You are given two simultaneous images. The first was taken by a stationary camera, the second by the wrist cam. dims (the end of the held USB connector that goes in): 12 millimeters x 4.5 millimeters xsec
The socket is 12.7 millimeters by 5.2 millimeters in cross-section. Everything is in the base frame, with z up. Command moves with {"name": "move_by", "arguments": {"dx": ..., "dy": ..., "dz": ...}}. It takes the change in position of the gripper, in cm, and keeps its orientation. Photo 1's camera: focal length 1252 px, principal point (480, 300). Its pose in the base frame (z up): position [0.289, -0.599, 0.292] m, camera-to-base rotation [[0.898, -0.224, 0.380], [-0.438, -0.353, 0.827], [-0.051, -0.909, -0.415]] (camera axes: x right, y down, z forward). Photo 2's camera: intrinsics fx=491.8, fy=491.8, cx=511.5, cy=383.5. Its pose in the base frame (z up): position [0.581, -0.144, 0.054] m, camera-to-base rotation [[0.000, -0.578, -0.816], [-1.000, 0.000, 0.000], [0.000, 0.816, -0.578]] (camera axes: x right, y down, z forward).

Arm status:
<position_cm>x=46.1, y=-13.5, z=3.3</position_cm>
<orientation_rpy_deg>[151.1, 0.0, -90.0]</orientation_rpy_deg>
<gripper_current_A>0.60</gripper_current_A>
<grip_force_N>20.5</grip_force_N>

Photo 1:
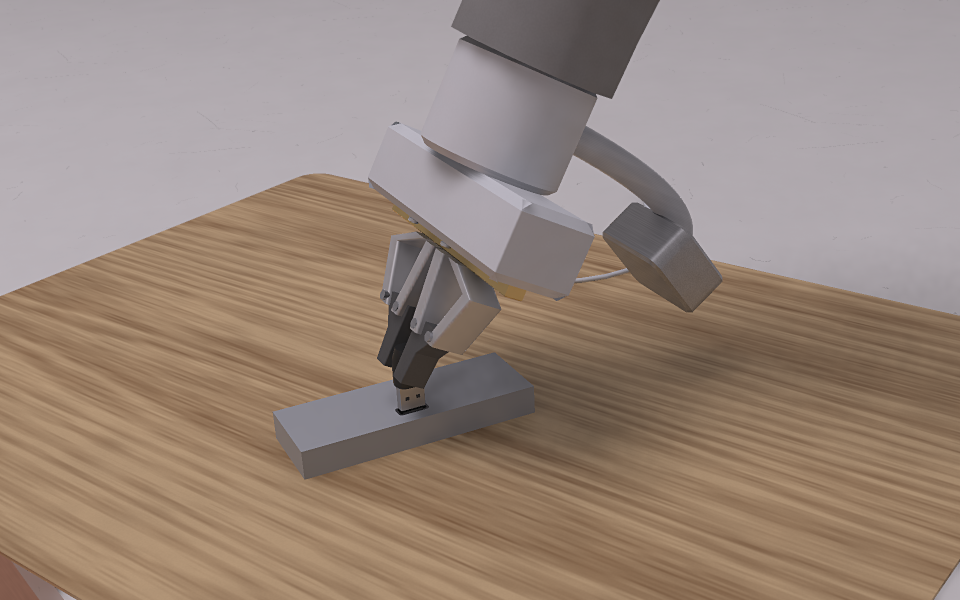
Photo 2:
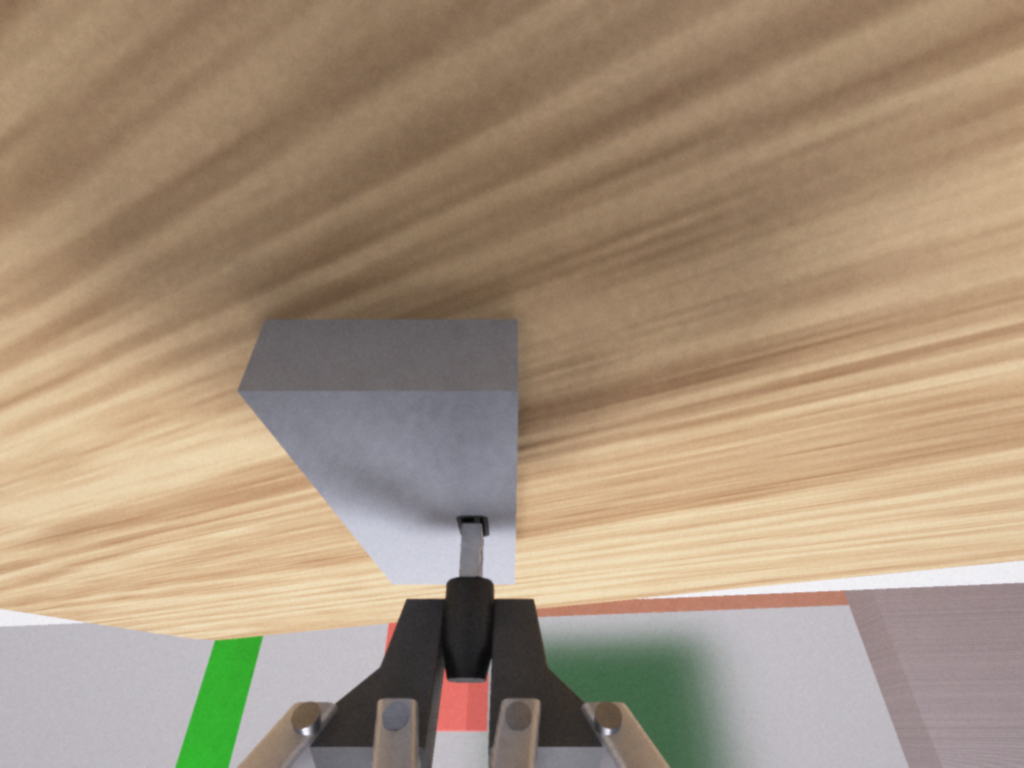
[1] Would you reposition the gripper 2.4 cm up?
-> {"name": "move_by", "arguments": {"dx": 0.0, "dy": 0.0, "dz": 2.4}}

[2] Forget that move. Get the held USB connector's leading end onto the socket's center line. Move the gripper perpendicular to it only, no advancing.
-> {"name": "move_by", "arguments": {"dx": 0.0, "dy": 0.0, "dz": 0.0}}
